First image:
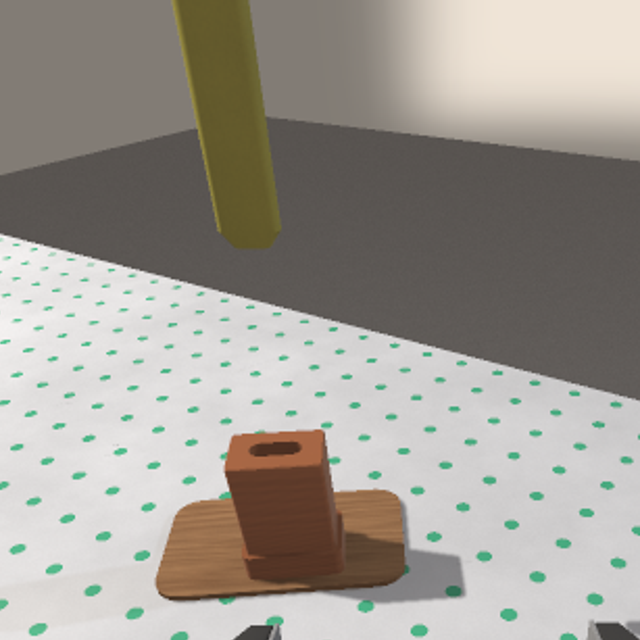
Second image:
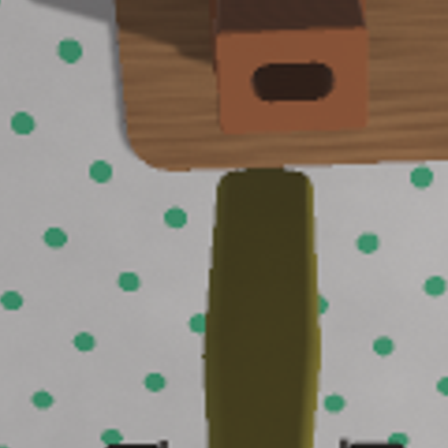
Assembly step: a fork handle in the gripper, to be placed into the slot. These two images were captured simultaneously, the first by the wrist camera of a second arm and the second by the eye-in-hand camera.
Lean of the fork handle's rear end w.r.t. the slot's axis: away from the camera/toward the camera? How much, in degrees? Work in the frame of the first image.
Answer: 0°
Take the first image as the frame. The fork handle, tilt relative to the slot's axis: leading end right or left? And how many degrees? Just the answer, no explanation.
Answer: left, 1°
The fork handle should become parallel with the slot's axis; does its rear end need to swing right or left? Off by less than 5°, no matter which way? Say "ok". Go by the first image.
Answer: ok
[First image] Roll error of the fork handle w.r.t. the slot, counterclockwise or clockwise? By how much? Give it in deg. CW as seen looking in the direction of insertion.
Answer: clockwise, 2°
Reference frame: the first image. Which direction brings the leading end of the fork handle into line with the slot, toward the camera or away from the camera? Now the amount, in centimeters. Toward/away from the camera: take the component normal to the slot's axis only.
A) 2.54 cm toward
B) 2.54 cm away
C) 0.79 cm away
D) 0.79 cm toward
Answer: C
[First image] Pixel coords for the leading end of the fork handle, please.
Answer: [252, 246]
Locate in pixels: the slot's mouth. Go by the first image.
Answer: [275, 448]
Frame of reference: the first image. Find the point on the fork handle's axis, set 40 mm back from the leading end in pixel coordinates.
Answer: [218, 48]
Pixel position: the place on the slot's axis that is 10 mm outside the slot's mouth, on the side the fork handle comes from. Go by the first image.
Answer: [269, 421]
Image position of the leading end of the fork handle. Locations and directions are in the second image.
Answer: [265, 178]
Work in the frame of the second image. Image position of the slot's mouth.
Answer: [292, 82]
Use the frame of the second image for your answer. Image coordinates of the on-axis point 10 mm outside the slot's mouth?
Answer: [294, 99]
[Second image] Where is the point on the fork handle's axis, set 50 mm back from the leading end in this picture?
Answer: [262, 328]
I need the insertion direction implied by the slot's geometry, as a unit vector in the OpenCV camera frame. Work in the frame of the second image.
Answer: [-0.02, -0.53, 0.85]
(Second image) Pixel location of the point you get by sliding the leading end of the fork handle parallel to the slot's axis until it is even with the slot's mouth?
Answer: [260, 51]
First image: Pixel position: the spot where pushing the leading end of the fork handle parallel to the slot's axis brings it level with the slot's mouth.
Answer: [293, 459]
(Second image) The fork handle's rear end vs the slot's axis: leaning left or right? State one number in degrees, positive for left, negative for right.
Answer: 1
